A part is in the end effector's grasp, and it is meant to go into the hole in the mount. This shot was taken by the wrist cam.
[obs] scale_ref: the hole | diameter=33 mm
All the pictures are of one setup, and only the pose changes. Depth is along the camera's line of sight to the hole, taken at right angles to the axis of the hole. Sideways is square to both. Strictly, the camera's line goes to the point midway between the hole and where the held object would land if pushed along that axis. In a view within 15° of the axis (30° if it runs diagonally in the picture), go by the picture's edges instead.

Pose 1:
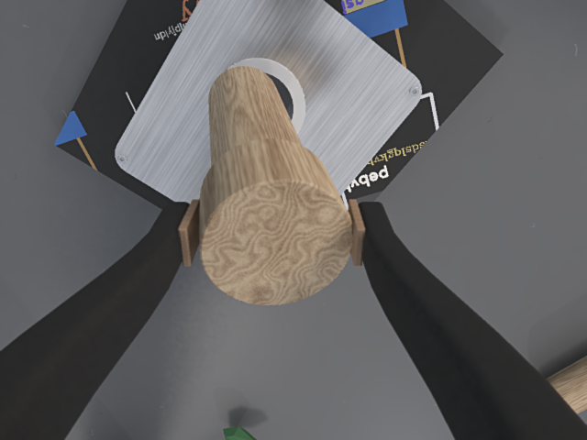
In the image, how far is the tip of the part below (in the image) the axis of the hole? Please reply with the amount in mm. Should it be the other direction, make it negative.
-4.6
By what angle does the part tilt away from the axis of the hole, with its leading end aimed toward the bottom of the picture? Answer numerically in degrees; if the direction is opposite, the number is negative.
-7
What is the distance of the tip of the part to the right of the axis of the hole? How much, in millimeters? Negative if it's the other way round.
-5.8
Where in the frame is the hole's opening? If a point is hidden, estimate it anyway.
(258, 108)
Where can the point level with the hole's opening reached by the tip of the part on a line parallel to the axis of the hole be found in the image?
(245, 98)
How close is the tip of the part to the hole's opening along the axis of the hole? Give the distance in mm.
Hard to tell from nearly end-on: probably 0 to 20 mm. A side view would help.

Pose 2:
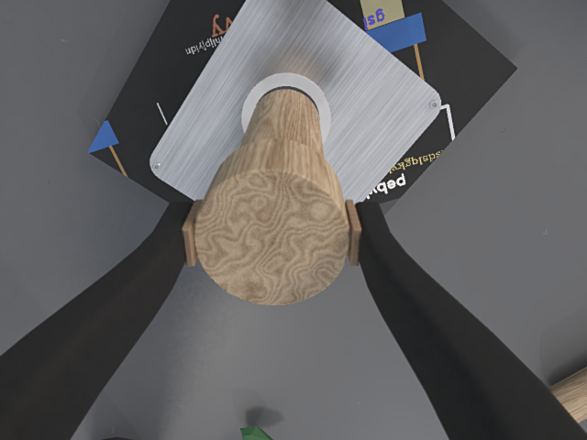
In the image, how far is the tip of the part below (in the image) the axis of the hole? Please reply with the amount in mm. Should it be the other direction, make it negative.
-2.0
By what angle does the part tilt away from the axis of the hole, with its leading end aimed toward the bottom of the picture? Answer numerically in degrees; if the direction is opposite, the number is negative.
-1
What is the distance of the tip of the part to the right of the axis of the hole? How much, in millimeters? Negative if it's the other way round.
0.2
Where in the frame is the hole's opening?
(286, 120)
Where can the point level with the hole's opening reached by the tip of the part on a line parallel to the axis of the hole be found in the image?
(286, 116)
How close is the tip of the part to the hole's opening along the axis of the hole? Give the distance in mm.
Hard to tell from nearly end-on: probably 5 to 29 mm. A side view would help.

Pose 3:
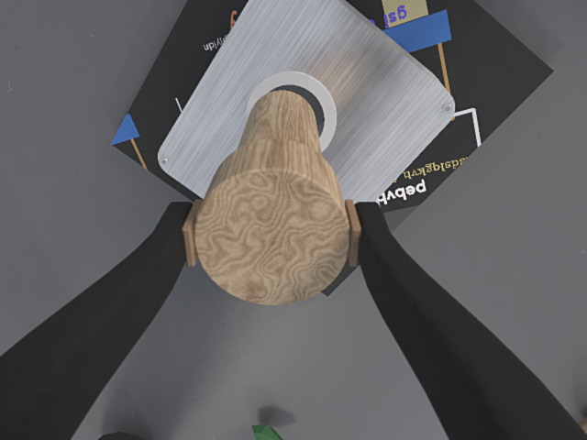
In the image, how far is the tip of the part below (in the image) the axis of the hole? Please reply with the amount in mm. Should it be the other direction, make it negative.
0.0
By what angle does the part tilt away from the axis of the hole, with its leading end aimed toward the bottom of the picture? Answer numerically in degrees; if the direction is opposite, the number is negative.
0
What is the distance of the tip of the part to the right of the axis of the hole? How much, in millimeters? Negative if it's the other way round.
-2.3
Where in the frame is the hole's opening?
(290, 119)
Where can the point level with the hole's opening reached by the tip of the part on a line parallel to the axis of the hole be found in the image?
(285, 119)
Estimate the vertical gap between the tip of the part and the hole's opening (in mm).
10.1

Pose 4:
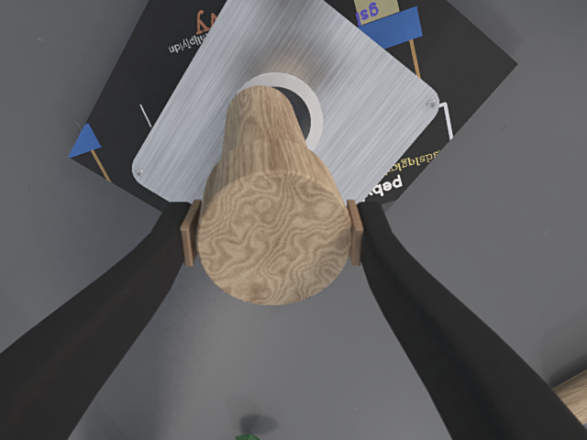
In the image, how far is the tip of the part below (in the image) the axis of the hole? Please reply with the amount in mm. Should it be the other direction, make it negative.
-1.8
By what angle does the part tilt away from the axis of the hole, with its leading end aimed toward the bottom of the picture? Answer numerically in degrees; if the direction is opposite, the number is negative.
-1
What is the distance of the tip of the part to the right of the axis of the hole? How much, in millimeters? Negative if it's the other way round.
-6.8
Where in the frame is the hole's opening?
(275, 122)
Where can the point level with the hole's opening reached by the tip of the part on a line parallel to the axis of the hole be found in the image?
(260, 119)
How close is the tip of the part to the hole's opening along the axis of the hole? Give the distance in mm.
Hard to tell from nearly end-on: probably 0 to 15 mm. A side view would help.

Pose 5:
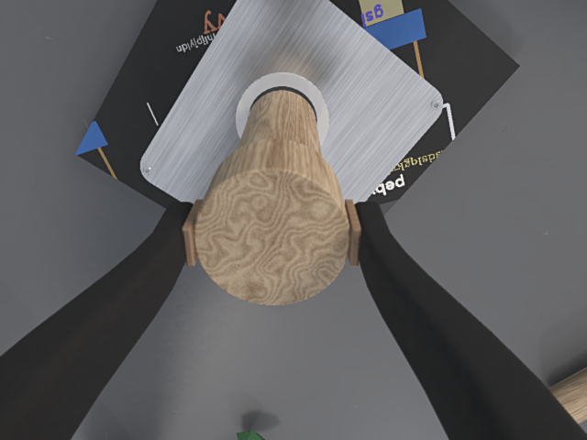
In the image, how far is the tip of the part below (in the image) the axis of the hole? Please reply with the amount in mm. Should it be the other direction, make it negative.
0.0
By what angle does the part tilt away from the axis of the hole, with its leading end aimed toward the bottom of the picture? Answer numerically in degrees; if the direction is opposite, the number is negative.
0
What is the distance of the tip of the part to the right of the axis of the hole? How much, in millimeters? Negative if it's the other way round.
0.0
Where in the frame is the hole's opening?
(282, 121)
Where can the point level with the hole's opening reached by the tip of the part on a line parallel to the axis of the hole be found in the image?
(282, 121)
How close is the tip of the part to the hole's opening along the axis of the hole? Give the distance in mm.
Hard to tell from nearly end-on: probably 0 to 19 mm. A side view would help.

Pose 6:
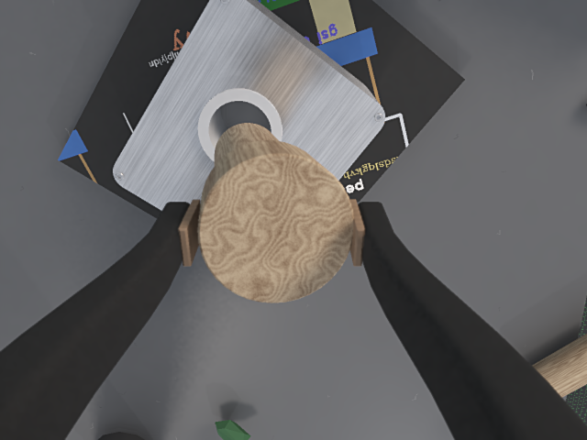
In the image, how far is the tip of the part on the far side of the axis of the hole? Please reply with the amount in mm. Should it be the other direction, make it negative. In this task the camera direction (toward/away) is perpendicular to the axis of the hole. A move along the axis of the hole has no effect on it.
1.3
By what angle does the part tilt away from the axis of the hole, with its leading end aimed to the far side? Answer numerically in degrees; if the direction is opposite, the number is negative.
12
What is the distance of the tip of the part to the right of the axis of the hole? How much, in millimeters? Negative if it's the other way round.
7.3
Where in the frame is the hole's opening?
(240, 132)
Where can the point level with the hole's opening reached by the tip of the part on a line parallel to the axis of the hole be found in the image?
(252, 139)
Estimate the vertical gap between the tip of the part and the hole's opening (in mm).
28.1

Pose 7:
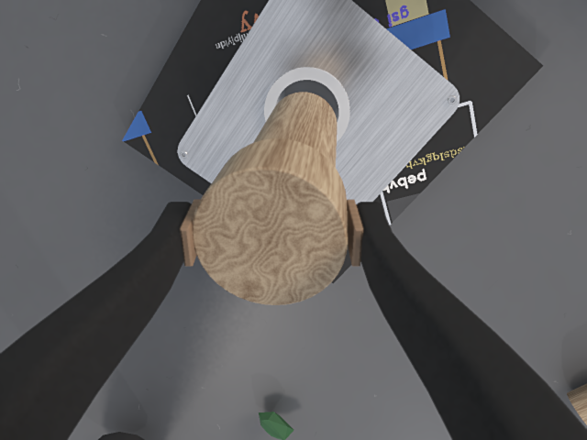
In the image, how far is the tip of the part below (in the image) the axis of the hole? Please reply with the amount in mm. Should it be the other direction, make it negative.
0.3
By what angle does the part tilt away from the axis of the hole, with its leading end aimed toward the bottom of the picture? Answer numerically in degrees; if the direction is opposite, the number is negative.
0
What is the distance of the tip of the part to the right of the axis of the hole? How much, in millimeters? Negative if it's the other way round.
0.1
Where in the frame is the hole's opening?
(306, 112)
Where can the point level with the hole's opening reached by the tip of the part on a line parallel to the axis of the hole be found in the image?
(307, 113)
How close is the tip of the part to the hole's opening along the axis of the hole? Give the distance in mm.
Hard to tell from nearly end-on: probably 16 to 41 mm. A side view would help.

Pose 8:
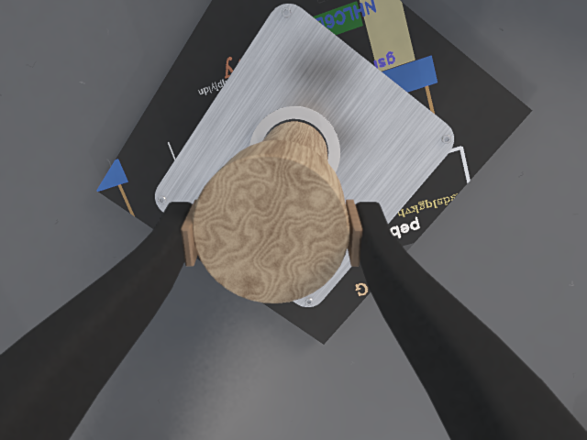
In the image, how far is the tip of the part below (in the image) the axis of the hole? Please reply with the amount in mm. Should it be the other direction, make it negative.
0.0
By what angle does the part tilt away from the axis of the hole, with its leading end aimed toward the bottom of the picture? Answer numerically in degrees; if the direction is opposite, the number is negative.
0
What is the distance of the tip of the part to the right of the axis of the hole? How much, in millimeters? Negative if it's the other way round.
0.1
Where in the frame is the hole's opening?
(294, 153)
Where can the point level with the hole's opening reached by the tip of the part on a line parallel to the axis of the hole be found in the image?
(294, 153)
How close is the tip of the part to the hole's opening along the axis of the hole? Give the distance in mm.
Hard to tell from nearly end-on: probably 0 to 18 mm. A side view would help.
